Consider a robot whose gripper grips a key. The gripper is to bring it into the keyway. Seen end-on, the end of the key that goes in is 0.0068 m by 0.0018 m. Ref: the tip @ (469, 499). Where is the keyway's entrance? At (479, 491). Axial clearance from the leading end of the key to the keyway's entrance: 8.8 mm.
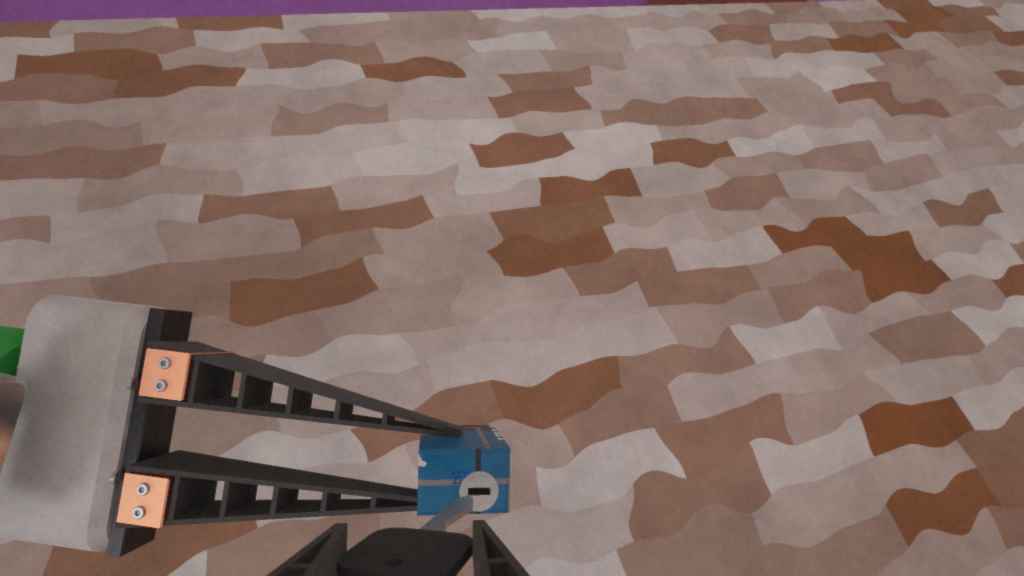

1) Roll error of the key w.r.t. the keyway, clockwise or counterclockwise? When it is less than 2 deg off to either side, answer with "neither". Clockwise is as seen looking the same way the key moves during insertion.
neither
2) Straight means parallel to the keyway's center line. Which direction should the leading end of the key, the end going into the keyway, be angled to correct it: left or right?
left
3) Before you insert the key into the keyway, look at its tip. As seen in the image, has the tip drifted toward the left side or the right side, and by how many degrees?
The right side, 22 degrees
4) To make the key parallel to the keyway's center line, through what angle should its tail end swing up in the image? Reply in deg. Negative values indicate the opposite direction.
1
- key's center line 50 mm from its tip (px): (400, 562)
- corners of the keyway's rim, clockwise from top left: (467, 487), (490, 487), (490, 494), (467, 495)
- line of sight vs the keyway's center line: 15 deg
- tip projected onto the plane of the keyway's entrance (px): (467, 491)
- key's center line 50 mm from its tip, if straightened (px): (483, 561)
